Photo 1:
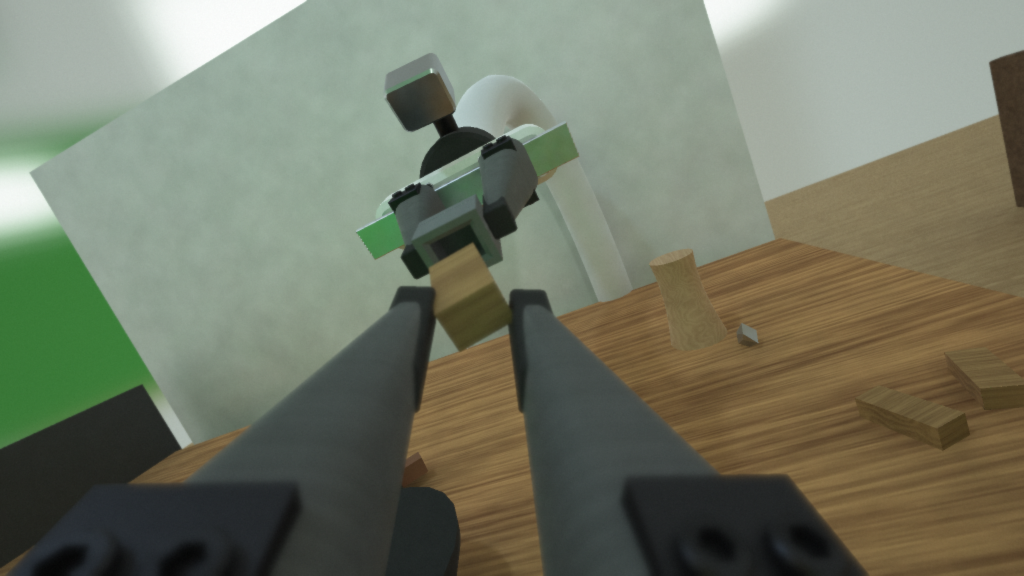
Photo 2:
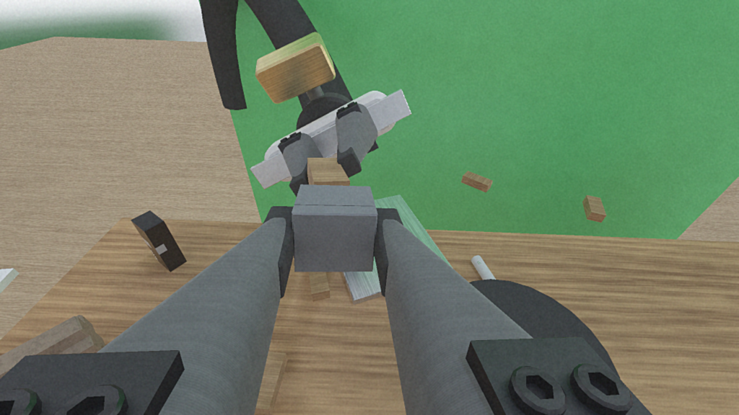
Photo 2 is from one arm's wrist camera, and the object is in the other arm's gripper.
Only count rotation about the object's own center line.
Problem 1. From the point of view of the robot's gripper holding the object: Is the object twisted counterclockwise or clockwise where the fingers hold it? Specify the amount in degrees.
Counterclockwise, 30.7°
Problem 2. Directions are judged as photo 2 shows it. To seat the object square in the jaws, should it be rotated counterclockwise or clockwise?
Counterclockwise
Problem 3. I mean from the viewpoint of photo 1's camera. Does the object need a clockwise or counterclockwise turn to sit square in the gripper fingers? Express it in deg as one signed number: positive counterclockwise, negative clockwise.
-30.7
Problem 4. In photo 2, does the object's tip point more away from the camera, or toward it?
Toward
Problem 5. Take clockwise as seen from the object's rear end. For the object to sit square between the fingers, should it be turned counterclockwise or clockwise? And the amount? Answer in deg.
Clockwise, 30.7°
